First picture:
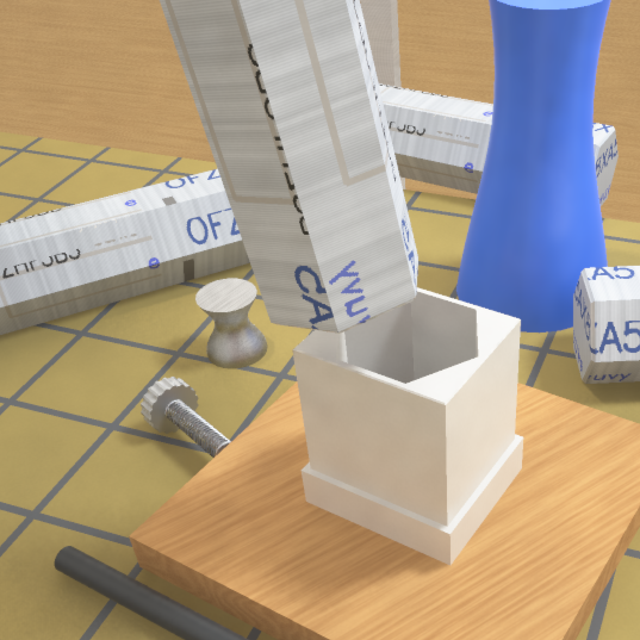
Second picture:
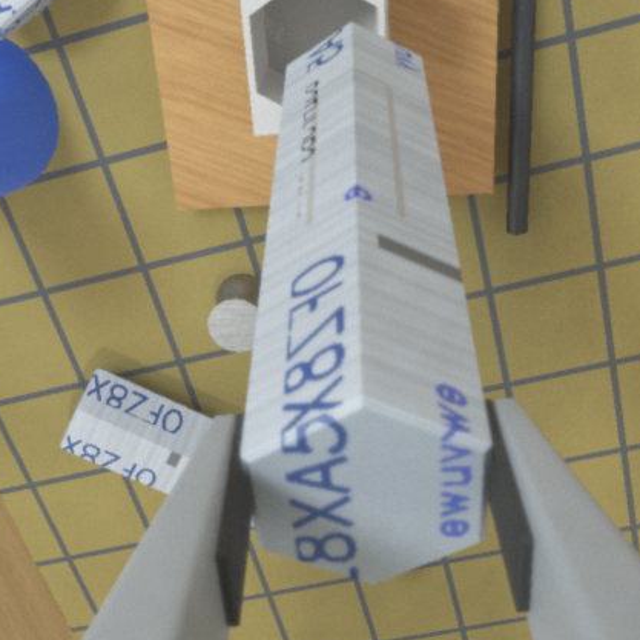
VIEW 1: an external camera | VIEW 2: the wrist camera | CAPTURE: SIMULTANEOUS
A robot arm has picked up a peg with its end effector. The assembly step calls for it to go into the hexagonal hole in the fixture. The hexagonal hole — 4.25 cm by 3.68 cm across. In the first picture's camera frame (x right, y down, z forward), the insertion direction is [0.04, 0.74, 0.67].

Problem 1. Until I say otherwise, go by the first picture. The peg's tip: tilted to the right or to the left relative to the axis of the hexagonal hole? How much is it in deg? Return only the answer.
Right, 9.6°
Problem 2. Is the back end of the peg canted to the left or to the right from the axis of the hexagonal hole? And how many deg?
Left, 9.6°
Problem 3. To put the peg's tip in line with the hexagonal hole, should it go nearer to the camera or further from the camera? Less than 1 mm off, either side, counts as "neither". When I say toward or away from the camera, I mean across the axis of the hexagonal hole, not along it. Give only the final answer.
Further
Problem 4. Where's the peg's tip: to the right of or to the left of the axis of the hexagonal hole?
Left
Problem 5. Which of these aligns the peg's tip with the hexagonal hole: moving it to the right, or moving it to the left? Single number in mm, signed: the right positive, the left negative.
14.8
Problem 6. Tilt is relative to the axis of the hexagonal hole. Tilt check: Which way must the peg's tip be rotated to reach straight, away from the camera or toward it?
The tip must be rotated 6.6° away from the camera.
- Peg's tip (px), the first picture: (347,294)
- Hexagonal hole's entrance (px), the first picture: (408,333)
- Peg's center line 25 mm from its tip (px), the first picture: (321,201)
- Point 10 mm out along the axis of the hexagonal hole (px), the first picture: (406,301)
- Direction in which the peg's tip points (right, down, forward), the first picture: [0.21, 0.79, 0.57]
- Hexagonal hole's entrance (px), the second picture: (315,51)
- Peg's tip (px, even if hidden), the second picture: (355,96)
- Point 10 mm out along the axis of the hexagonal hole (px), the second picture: (314,57)
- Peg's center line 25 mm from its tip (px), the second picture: (357,136)
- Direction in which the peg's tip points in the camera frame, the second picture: [0.02, -0.65, 0.76]
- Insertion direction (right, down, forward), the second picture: [0.03, -0.48, 0.88]
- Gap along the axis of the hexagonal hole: 15.6 mm
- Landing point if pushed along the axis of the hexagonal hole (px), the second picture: (355,85)
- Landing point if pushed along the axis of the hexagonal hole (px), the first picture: (352,344)
